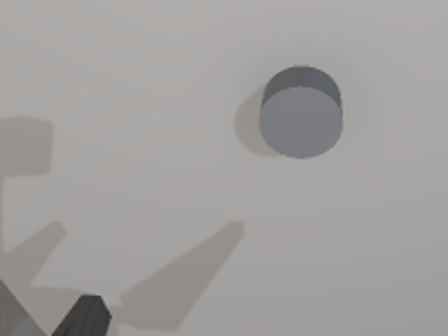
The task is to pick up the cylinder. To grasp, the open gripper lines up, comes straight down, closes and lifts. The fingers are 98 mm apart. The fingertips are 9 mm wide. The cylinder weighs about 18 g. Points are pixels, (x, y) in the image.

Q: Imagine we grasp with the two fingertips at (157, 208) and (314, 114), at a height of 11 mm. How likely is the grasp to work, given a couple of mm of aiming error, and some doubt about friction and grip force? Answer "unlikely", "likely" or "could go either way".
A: unlikely
